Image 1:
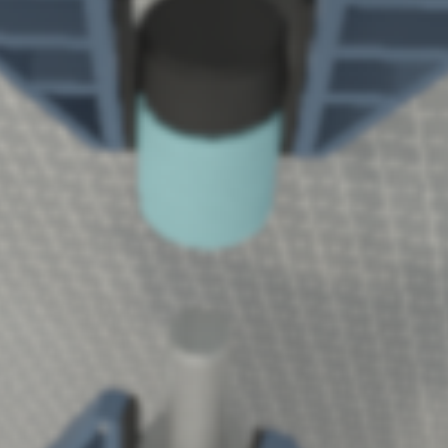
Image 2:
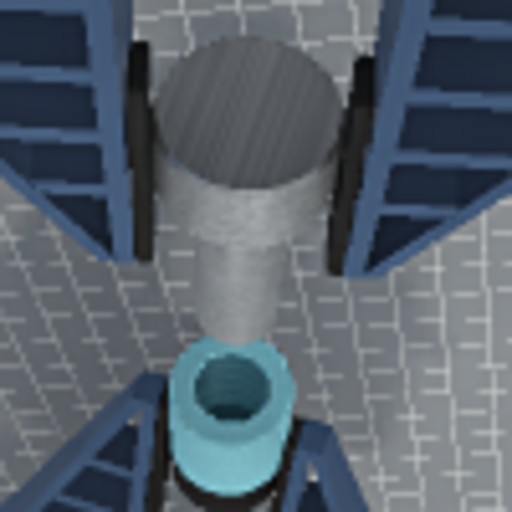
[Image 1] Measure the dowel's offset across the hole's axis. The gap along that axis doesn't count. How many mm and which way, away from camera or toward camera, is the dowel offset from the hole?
1.6 mm toward the camera.
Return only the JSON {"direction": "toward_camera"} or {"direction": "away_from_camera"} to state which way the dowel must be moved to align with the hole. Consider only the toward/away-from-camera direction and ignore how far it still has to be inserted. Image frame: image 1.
{"direction": "away_from_camera"}
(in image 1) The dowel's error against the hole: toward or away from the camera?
Toward
